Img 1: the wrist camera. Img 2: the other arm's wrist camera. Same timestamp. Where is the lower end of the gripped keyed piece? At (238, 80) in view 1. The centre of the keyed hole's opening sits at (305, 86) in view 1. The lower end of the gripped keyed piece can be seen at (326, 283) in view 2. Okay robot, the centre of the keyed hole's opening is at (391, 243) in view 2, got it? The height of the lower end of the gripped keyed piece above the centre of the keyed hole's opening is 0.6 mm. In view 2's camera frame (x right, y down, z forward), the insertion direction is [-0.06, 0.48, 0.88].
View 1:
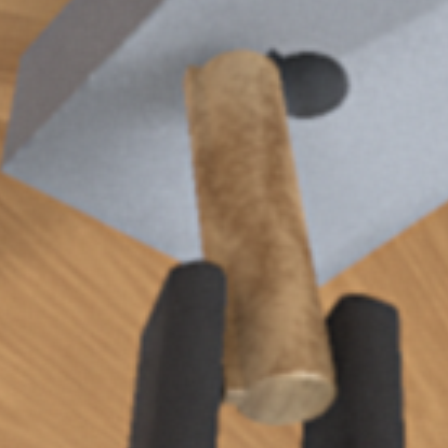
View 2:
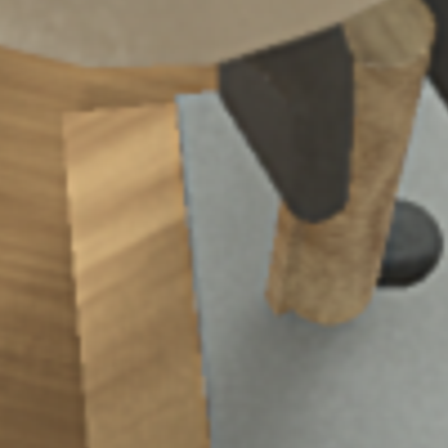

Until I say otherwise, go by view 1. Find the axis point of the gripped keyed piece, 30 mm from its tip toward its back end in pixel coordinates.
(274, 317)
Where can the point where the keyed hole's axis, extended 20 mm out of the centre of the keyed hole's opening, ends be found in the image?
(313, 230)
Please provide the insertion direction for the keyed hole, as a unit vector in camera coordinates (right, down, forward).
[-0.04, -0.81, 0.58]
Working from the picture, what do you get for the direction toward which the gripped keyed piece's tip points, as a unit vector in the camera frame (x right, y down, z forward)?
[-0.15, -0.82, 0.55]
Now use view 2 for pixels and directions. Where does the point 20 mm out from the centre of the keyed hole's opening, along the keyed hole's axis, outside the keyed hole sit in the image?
(399, 127)
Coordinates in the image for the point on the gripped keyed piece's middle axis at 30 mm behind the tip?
(366, 86)
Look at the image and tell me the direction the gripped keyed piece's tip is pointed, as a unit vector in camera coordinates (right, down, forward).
[-0.15, 0.53, 0.84]
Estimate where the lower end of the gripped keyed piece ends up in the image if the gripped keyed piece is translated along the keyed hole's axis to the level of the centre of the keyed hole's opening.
(326, 286)
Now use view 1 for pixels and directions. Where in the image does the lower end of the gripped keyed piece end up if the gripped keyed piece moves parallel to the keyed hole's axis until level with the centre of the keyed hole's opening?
(238, 76)
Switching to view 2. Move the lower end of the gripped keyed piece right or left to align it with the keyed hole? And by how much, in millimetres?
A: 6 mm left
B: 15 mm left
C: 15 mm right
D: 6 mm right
D
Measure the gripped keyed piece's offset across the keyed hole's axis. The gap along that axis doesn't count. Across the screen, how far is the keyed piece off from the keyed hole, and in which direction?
6 mm to the left
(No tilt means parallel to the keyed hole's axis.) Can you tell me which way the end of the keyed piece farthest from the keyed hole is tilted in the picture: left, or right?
Right
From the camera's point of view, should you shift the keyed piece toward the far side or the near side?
The far side
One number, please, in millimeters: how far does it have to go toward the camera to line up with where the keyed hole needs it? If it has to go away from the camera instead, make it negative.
-5 mm
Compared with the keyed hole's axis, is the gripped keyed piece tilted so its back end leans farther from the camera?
yes
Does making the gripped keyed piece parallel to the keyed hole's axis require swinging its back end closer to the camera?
yes
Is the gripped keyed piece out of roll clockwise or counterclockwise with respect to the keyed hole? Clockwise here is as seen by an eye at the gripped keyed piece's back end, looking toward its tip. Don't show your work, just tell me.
counterclockwise
